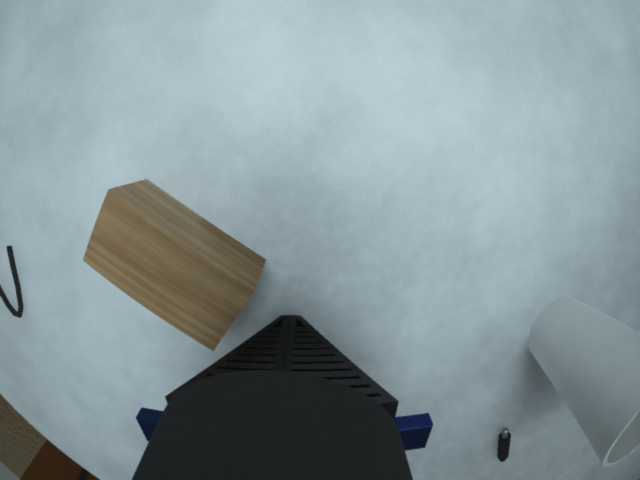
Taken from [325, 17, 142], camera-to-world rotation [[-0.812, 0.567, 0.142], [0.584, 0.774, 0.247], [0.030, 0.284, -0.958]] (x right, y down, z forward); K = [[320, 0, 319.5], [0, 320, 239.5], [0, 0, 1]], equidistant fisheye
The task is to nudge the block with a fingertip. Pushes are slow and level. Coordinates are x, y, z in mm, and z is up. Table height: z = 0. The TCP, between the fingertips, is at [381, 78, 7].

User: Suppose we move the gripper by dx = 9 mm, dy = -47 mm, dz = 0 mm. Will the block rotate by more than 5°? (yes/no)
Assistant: yes
